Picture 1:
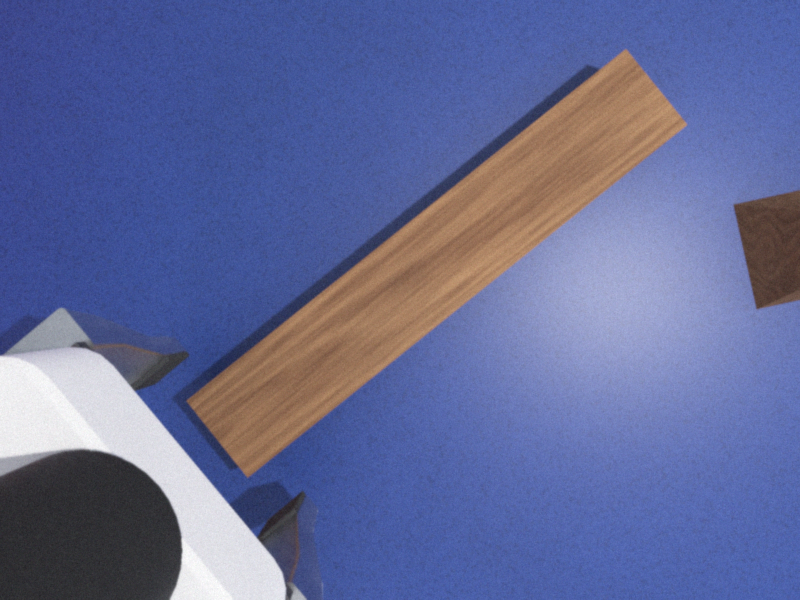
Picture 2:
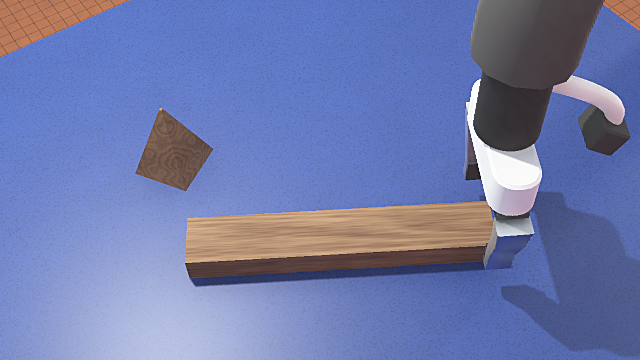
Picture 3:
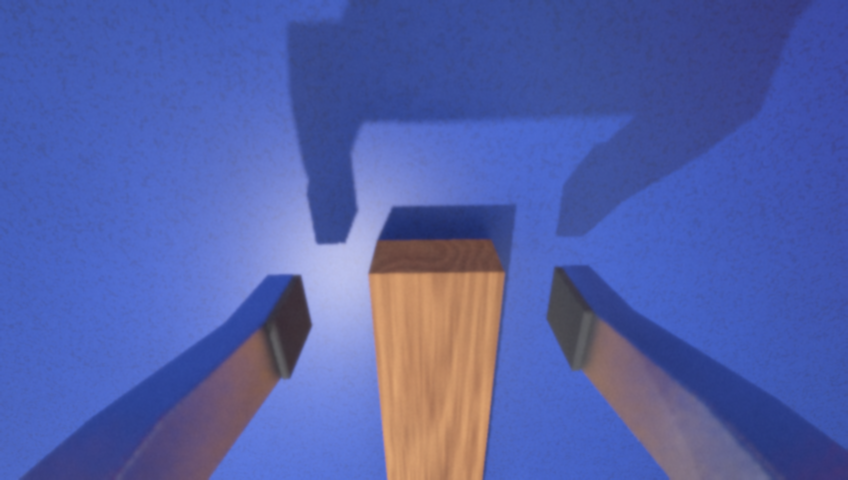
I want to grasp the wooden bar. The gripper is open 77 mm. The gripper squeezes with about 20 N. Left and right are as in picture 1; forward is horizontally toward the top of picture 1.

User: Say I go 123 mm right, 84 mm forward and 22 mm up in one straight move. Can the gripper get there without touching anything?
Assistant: Yes
